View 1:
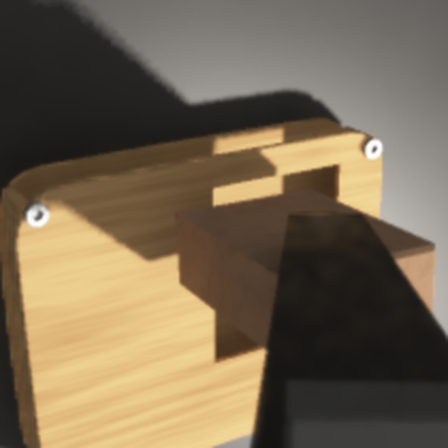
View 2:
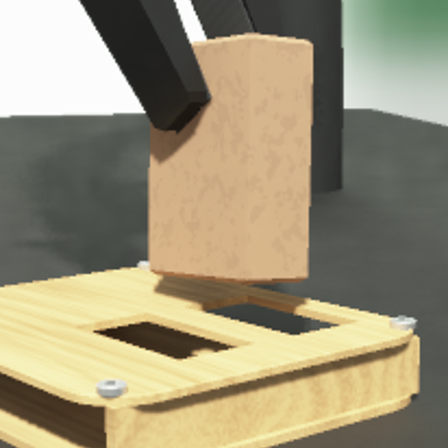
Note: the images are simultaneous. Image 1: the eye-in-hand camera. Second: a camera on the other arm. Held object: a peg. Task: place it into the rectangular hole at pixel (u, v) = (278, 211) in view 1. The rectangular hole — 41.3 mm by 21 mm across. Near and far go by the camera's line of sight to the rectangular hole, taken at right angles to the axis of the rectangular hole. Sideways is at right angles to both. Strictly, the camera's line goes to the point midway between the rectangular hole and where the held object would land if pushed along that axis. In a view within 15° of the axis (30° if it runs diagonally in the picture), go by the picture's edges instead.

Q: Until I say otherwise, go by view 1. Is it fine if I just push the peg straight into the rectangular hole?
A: Not yet. Swing the peg's tail end 7° farther from the camera, pivoting on its leading end. Shift the peg 10.1 mm up in the image and 11.3 mm farther from the camera. Then slide it straight in.
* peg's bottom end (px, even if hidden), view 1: x=244, y=234
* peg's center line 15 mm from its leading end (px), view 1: x=271, y=249
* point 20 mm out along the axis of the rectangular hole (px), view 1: x=320, y=235
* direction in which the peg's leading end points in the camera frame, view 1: [-0.48, -0.28, 0.83]
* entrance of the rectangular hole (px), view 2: x=268, y=313
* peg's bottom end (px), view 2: x=225, y=278
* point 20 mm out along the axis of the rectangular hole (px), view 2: x=268, y=231
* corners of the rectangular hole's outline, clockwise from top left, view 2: x=183, y=306, x=247, y=294, x=360, y=321, x=293, y=335
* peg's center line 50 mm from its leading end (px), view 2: x=228, y=72
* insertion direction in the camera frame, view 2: [0.02, 0.96, 0.28]
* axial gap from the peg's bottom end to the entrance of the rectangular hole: 6.8 mm
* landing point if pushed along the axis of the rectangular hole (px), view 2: x=225, y=304
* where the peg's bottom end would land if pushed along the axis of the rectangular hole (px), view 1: x=231, y=225
